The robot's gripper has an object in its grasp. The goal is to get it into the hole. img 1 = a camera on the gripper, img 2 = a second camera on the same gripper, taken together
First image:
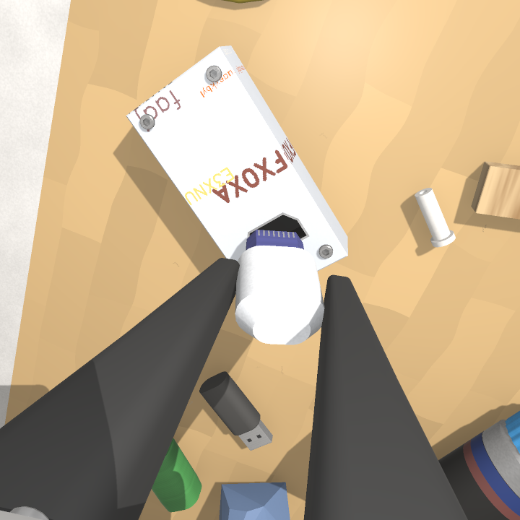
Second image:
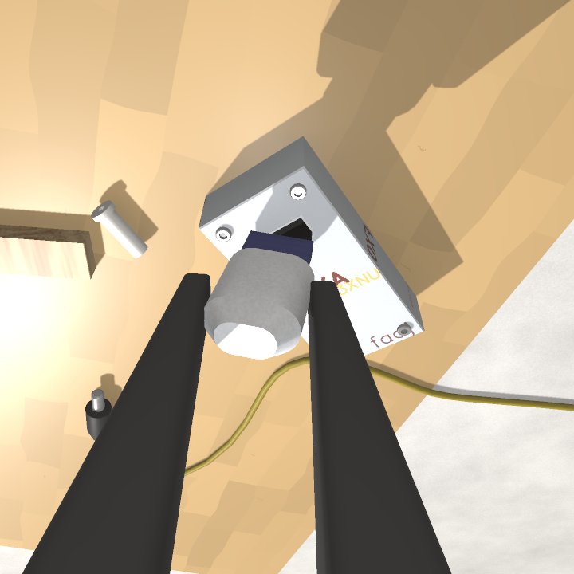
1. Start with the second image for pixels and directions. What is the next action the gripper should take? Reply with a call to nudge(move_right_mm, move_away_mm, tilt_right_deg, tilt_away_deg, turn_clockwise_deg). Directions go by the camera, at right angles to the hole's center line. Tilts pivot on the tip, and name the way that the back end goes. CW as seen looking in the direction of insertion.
nudge(0.6, 0.8, 10, 8, -38)
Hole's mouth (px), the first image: (274, 236)
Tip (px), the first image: (274, 243)
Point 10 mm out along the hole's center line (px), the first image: (270, 247)
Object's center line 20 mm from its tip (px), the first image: (277, 276)
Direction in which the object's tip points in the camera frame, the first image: [-0.02, -0.54, 0.84]
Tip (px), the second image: (280, 249)
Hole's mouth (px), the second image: (283, 244)
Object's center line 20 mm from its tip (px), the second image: (267, 284)
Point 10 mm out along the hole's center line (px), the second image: (282, 264)
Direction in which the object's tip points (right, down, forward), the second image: [0.18, -0.54, 0.82]
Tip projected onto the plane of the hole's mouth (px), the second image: (281, 241)
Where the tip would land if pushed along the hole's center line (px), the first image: (275, 238)
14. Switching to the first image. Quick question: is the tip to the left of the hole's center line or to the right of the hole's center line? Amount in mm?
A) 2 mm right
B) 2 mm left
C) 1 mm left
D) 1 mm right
D
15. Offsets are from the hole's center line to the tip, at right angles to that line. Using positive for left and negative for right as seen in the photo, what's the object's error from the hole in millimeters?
-1 mm
